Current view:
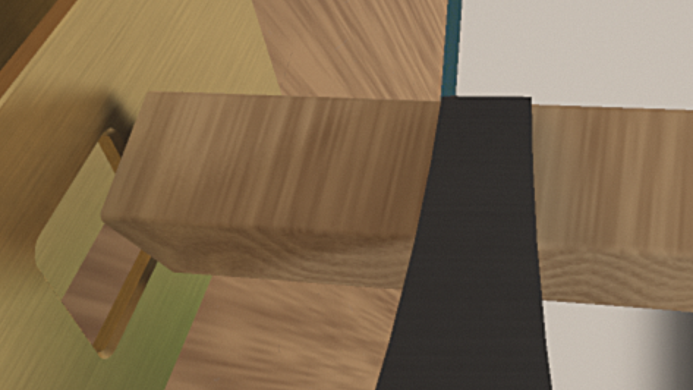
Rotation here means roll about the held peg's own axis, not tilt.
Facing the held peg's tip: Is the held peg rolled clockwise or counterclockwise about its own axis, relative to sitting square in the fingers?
Clockwise
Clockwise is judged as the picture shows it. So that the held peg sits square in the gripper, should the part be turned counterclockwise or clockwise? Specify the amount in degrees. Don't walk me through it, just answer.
Clockwise, 24.3°
